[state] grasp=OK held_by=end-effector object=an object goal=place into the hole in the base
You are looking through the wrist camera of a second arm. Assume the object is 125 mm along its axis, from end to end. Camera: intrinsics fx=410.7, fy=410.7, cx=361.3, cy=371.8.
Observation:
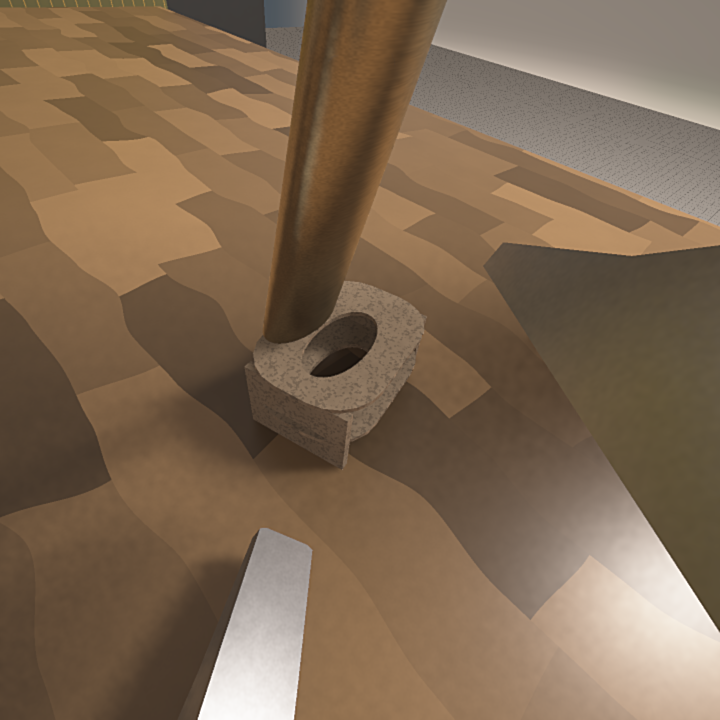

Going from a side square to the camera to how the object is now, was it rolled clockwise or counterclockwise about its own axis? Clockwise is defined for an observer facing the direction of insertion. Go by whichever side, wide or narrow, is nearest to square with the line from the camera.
Clockwise
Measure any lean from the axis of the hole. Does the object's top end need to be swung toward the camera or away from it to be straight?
The top end needs to be swung away from the camera.
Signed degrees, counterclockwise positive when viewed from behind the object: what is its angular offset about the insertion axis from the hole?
-9
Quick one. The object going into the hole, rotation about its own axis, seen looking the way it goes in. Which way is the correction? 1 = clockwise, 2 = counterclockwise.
2
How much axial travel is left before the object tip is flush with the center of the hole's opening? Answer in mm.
2 mm
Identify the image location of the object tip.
[300, 315]
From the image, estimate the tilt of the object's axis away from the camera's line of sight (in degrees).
37°
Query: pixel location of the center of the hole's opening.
[341, 342]
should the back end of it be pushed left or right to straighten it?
left
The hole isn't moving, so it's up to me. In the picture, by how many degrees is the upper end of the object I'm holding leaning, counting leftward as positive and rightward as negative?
-10°
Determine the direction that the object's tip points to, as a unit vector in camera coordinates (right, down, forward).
[-0.28, 0.48, 0.83]
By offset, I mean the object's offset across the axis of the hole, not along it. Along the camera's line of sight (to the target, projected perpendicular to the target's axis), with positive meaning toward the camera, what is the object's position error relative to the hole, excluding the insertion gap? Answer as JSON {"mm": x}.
{"mm": -10}
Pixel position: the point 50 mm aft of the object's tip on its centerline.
[333, 189]
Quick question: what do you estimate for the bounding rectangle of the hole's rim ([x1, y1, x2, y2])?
[301, 312, 377, 377]
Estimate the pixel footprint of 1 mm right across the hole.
3.1
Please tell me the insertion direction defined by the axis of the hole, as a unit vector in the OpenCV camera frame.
[-0.09, 0.67, 0.74]
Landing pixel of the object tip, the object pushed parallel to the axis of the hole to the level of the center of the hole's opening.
[300, 320]
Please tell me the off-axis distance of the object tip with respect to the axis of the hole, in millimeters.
17 mm
